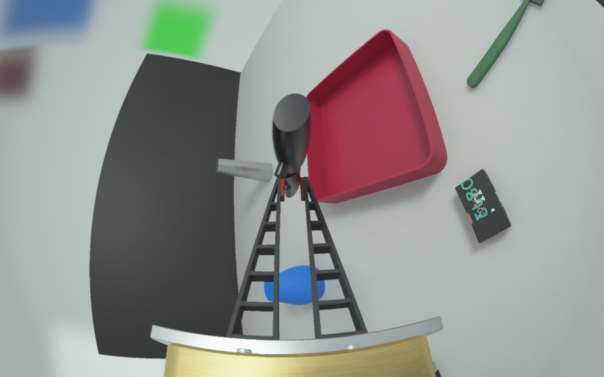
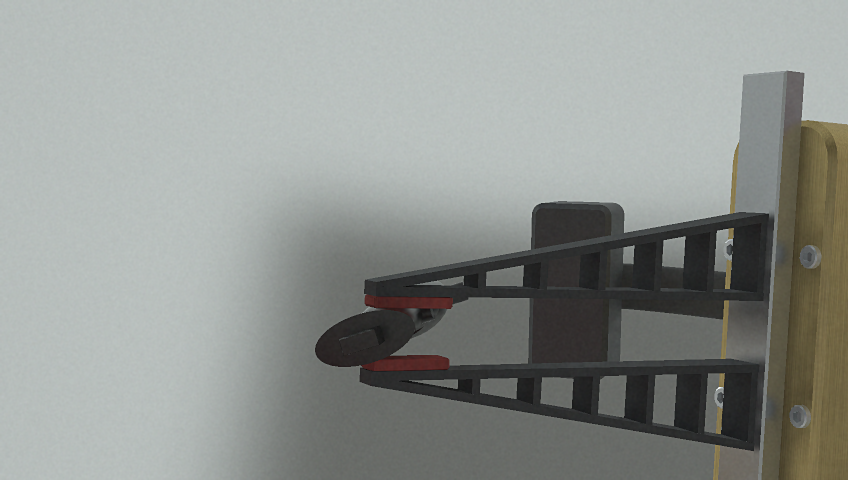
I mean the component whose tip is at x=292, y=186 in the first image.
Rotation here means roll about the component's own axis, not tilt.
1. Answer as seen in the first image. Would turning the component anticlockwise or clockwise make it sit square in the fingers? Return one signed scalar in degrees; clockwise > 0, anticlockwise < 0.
-21
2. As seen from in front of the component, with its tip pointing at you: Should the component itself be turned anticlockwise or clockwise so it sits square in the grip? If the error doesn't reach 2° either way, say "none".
Clockwise
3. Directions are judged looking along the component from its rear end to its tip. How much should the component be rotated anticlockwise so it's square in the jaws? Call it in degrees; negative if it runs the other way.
21
